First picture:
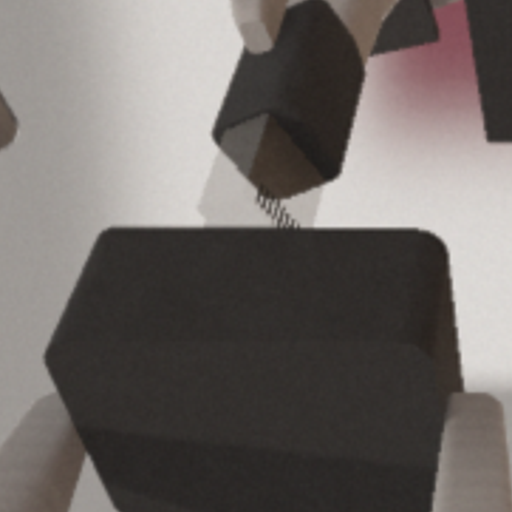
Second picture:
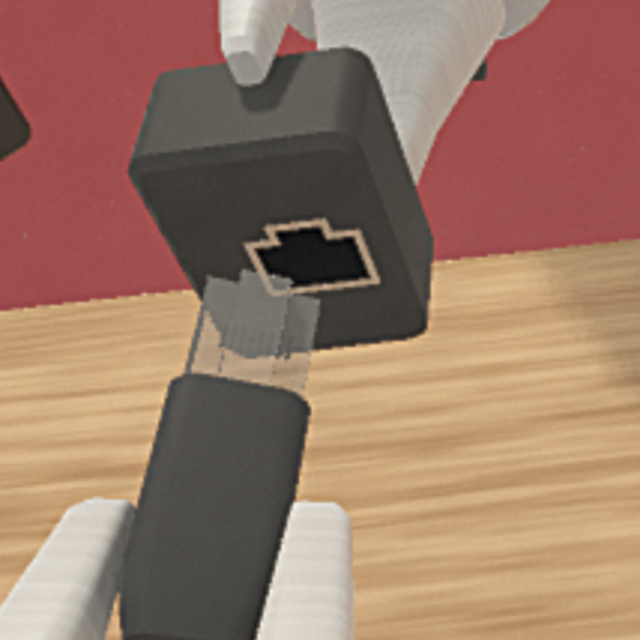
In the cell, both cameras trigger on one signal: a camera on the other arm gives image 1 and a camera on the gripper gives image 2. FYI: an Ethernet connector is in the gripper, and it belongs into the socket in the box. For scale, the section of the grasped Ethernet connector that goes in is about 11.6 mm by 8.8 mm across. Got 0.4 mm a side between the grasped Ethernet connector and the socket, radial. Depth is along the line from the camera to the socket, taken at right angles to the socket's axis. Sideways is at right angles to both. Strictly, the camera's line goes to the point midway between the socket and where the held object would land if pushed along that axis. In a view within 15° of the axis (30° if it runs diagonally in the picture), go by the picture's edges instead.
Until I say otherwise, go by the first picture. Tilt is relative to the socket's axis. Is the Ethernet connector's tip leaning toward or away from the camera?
It's leaning away from the camera.

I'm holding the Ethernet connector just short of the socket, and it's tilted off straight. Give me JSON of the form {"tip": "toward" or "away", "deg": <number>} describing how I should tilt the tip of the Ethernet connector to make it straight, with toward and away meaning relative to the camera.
{"tip": "toward", "deg": 2}

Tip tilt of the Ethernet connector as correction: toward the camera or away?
As correction, the tip should be tilted 2° toward the camera.

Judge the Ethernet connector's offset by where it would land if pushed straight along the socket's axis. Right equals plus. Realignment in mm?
8.6 mm

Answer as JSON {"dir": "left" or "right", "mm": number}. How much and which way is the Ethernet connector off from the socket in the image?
{"dir": "left", "mm": 8.6}
